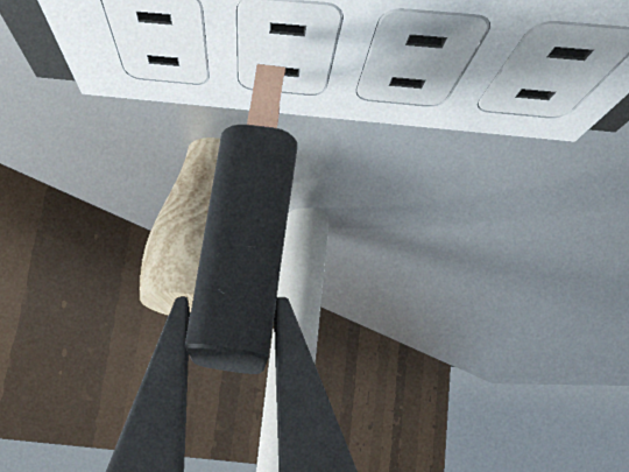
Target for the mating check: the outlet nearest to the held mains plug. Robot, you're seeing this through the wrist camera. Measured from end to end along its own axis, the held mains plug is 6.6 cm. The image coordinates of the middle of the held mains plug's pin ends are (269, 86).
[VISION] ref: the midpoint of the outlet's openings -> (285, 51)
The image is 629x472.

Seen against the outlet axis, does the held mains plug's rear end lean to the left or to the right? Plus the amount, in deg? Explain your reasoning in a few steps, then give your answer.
Tip at (269, 86)
50 mm back along its center line: (237, 290)
If it were straight, that would be at (240, 292)
The difference has a component of 3.3 px to the left
At about 4.66 px/mm, that's 3.3 / 4.66 = 0.7 mm
Its rear end leans asin(0.7 / 50) = 1° that way, so its tip points to the right
So: Left, 1°
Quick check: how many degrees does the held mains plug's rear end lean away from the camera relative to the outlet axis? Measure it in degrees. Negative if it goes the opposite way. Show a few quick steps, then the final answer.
Tip at (269, 86)
50 mm back along its center line: (237, 290)
If it were straight, that would be at (240, 292)
The difference has a component of 1.3 px nearer to the camera
At about 1.33 px/mm, that's 1.3 / 1.33 = 1.0 mm
Its rear end leans asin(1.0 / 50) = 1° that way, so its tip points further from the camera
So: -1
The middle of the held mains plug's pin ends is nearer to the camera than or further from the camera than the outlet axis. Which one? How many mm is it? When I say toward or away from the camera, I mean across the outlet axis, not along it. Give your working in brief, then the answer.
Tip at (269, 86), outlet at (285, 51)
Gap along the axis ≈ 7.1 mm
Pushed straight in, it lands at (272, 59)
Its miss has a component of 9.5 px further from the camera
Scale that way ≈ 3.24 px/mm
Offset = 9.5 / 3.24 = 2.9 mm
So: Further, 2.9 mm
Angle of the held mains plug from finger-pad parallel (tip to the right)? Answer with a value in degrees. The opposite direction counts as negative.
8
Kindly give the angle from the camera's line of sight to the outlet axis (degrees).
49°
